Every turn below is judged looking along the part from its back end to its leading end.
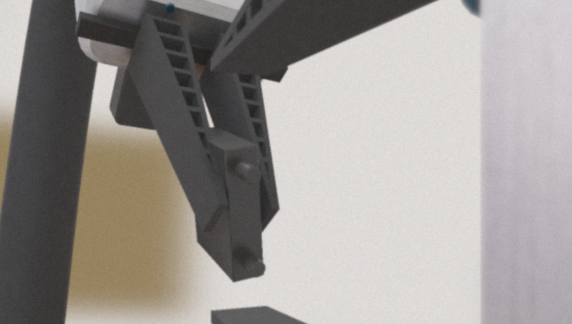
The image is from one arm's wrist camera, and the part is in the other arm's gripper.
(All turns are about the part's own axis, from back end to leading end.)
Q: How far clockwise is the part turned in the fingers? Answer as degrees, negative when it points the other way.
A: 16

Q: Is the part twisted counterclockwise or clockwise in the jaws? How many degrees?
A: Clockwise, 16°
